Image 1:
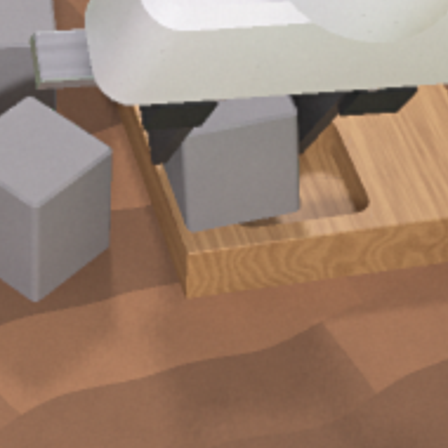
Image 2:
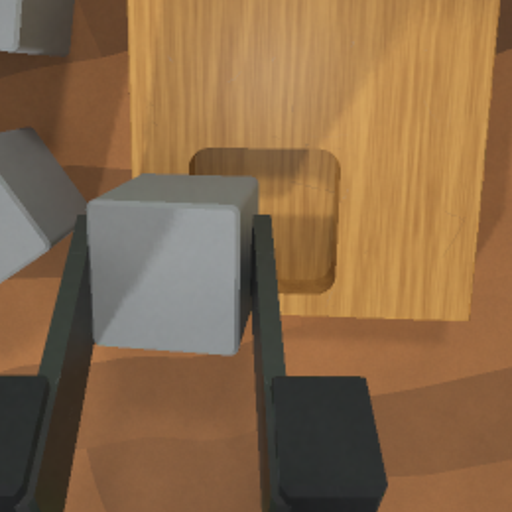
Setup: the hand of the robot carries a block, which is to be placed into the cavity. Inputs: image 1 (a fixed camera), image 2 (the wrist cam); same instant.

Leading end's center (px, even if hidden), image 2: [198, 234]
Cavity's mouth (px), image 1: [284, 171]
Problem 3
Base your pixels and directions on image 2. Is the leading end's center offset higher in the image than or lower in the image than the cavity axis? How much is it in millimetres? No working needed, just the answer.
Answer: 2.8 mm lower
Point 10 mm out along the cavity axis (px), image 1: [287, 141]
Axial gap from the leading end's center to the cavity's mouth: 1.2 mm
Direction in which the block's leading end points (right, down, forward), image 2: [0.16, -0.21, 0.96]
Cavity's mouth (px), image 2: [262, 222]
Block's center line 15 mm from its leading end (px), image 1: [226, 139]
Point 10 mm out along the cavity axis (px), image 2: [262, 233]
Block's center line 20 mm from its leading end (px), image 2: [178, 259]
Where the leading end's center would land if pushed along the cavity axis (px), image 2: [198, 233]
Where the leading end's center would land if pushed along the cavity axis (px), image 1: [228, 187]
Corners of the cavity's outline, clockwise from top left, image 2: [188, 147], [341, 149], [334, 295], [189, 290]
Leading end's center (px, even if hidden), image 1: [229, 183]
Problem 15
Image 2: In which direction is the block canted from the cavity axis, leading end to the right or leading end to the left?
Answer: Right
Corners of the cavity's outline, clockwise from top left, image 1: [198, 132], [331, 114], [374, 210], [236, 230]
